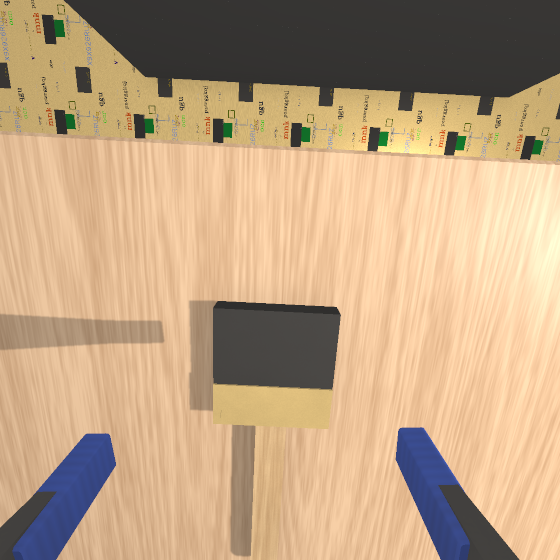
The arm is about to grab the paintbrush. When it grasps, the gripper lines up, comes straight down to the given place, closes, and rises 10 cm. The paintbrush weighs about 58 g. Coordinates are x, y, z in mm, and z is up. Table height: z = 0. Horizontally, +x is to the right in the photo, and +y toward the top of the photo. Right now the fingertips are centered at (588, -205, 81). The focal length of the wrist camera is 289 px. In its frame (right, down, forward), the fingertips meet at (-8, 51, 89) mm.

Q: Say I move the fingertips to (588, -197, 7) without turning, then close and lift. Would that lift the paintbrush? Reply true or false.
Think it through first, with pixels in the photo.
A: Open fingertips: (187, 327) and (345, 324)
Their height above the table: 7 mm
Way in: clear.
The fingers overlap it by 5 mm from their tips.
Width at the pads: 67 mm
Once gripped, the pads press on it head-on.
Weight: about 58 g
Center of mass: (271, 415), 59 mm horizontally from the middle of where it's gripped
The pads can hold that.
Answer: true
